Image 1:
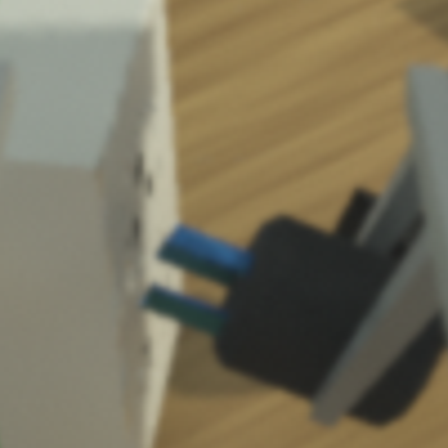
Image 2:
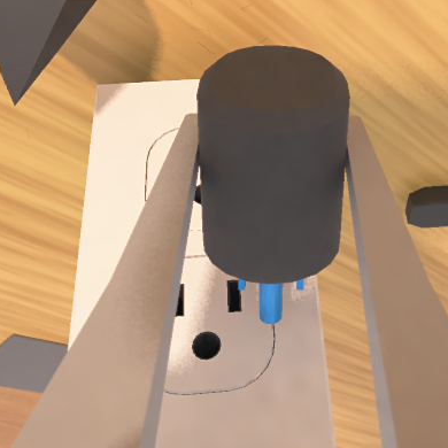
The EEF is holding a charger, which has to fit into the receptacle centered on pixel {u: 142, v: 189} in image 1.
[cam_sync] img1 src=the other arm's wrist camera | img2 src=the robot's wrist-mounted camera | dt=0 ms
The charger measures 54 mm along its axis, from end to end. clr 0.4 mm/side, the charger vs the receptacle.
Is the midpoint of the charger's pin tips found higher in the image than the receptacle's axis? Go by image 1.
No
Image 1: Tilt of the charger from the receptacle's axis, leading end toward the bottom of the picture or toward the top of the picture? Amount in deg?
15.9° up
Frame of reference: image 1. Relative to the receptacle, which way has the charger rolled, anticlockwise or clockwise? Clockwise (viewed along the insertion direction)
Clockwise
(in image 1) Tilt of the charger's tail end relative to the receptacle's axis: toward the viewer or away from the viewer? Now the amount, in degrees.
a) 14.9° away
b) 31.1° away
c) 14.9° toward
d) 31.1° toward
a
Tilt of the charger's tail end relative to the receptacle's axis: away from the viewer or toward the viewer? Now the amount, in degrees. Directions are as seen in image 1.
14.9° away
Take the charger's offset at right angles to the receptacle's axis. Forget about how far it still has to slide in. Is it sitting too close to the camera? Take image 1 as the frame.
Yes
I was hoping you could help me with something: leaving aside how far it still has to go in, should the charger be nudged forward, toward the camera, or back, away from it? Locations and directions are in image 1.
back
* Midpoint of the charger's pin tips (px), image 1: [161, 253]
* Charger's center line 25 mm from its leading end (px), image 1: [283, 302]
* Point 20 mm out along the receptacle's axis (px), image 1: [243, 200]
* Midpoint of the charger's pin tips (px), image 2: [270, 297]
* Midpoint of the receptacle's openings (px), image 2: [206, 319]
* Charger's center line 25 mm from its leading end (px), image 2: [272, 203]
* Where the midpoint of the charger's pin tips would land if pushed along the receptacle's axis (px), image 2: [271, 310]
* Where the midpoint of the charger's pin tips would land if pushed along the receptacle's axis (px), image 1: [127, 249]
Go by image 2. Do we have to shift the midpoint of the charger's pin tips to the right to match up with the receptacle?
No
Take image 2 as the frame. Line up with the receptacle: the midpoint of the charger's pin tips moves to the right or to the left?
Left
